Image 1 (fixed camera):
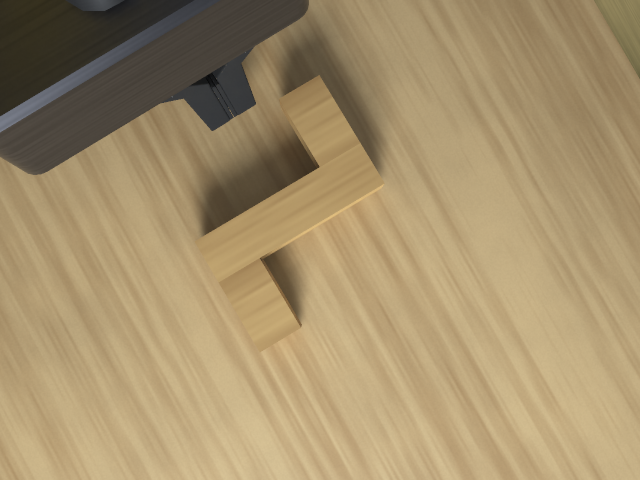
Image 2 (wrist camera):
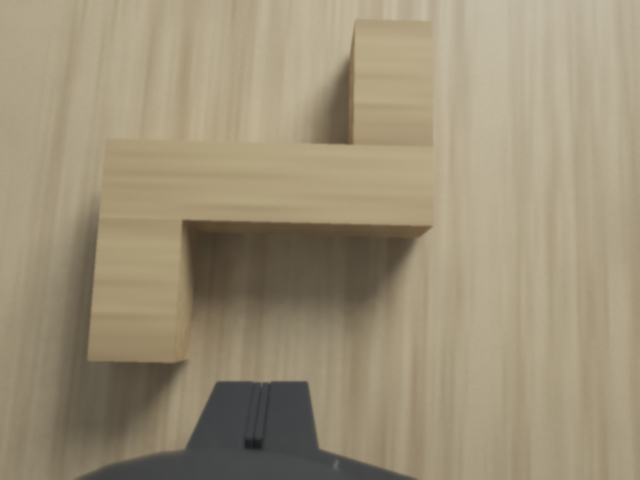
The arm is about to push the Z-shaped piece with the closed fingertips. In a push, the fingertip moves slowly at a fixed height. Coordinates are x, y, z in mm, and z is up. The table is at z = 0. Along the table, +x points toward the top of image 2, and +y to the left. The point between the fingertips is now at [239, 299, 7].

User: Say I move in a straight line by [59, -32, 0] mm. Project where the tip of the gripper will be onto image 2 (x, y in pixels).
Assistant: [401, 156]

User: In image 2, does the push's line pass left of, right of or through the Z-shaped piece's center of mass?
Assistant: Right of it

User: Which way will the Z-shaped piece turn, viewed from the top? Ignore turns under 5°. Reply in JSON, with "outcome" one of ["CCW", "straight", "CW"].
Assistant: {"outcome": "CCW"}
